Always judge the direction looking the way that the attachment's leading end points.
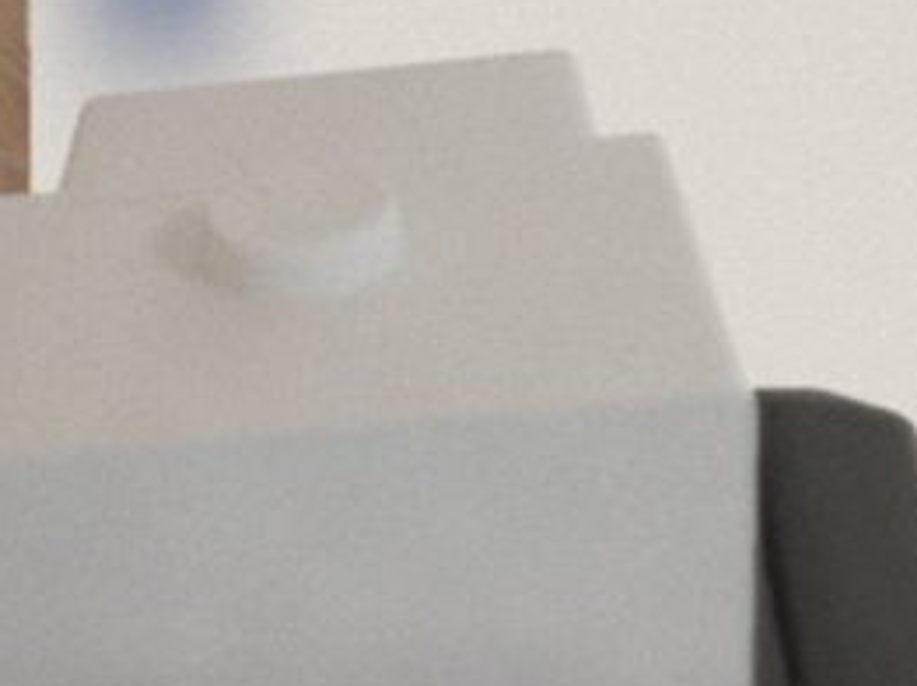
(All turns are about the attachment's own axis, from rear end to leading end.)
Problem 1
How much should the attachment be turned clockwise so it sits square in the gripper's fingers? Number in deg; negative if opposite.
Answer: 7.0
